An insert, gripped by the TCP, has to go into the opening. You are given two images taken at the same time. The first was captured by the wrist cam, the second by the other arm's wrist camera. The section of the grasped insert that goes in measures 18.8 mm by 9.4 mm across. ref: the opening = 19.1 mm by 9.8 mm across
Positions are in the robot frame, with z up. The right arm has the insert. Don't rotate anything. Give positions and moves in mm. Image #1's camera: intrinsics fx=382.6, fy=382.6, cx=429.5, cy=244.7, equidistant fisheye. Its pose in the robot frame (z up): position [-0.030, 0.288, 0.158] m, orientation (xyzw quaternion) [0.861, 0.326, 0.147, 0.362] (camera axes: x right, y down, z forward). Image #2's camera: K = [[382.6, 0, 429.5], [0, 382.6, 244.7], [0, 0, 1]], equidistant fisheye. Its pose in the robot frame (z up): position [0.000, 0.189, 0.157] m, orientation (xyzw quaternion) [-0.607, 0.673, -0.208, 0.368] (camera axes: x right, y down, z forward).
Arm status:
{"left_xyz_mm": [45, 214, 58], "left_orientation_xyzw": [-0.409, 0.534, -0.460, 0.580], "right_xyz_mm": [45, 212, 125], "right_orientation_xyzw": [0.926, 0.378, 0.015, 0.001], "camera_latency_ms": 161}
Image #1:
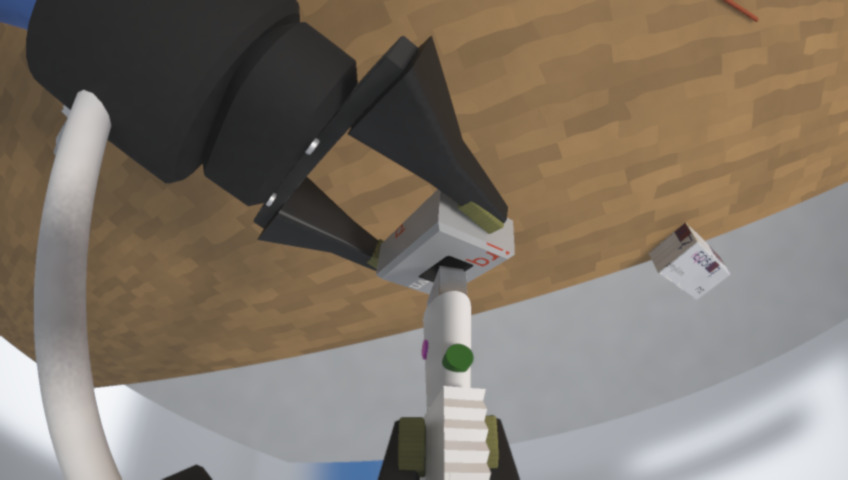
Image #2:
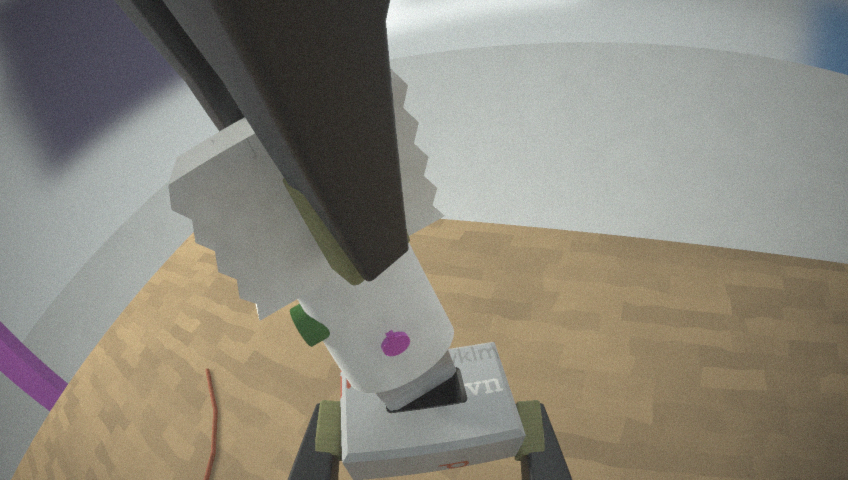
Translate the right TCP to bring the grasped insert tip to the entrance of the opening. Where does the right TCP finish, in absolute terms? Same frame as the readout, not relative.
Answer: [45, 212, 120]

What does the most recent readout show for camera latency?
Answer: 161 ms

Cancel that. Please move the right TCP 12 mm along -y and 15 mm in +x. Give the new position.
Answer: [60, 200, 125]
